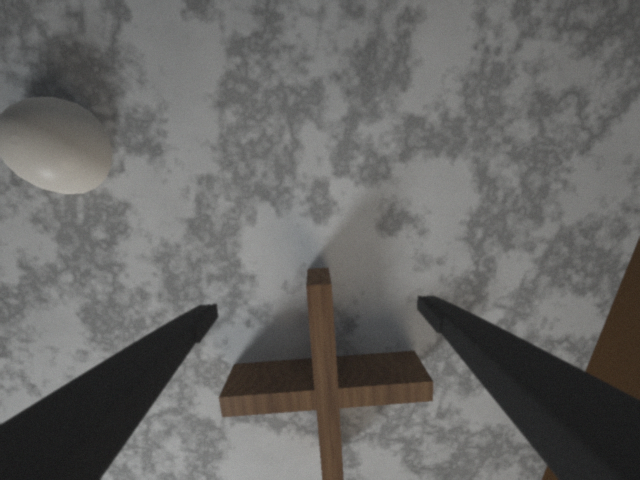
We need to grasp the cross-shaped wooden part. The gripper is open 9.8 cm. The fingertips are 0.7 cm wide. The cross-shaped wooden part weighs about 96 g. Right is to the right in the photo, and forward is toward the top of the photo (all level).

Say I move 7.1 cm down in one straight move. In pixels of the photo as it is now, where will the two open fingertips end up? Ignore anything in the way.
[251, 266] and [380, 261]

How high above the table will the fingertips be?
-0.5 cm

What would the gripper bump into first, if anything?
The table

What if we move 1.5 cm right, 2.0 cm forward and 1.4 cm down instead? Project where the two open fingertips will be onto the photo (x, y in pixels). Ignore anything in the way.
[253, 263] and [436, 256]

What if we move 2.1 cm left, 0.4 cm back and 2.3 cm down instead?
[195, 298] and [365, 291]

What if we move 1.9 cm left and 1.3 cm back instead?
[181, 334] and [376, 326]

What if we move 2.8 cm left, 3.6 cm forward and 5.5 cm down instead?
[201, 222] and [348, 217]

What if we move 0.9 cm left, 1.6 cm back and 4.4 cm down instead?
[230, 301] and [377, 295]

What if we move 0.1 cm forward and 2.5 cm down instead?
[233, 289] and [400, 283]

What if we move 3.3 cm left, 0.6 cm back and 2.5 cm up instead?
[112, 354] and [357, 344]
